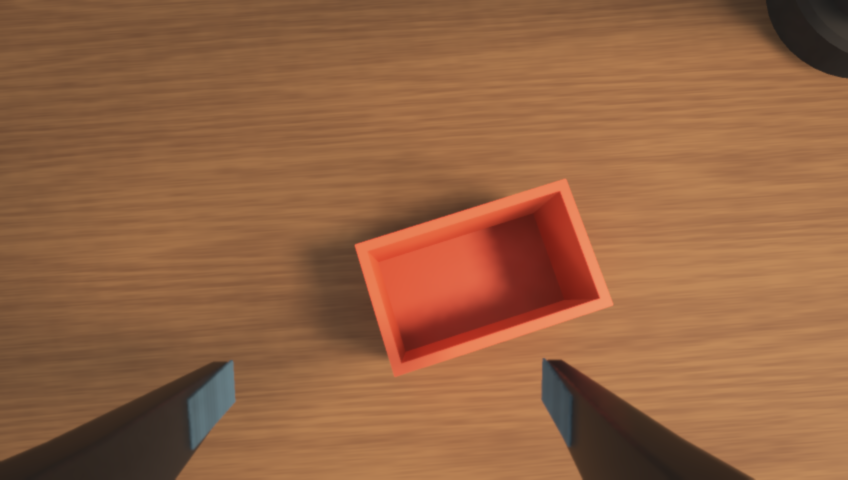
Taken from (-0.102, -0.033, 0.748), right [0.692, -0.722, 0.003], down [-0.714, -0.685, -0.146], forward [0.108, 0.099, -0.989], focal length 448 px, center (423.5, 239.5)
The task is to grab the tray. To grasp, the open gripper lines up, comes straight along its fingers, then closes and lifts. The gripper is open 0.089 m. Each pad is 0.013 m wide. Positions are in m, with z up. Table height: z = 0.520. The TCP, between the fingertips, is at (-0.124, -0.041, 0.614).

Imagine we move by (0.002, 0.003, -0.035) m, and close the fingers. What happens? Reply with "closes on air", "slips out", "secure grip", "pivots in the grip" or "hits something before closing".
closes on air

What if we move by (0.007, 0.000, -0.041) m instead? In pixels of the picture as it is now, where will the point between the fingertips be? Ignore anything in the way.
(409, 348)

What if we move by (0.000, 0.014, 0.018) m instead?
(344, 352)
